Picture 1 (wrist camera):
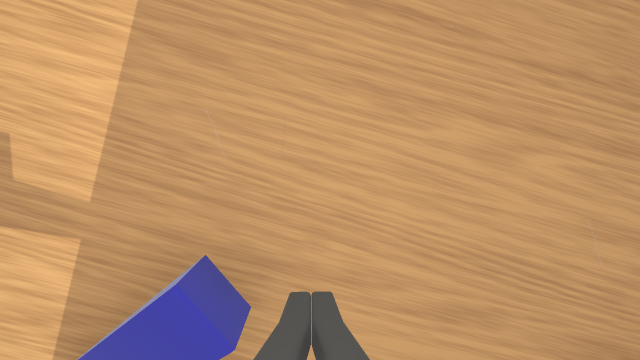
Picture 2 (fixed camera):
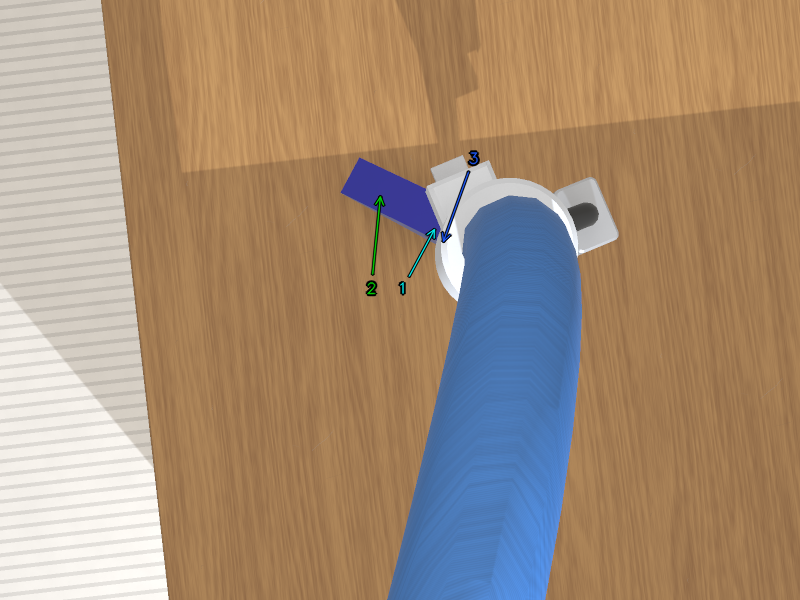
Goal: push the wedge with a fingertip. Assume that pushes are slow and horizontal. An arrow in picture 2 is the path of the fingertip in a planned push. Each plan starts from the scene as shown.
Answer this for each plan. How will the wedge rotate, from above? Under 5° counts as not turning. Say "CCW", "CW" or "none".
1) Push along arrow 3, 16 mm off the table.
CW
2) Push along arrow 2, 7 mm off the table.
CW
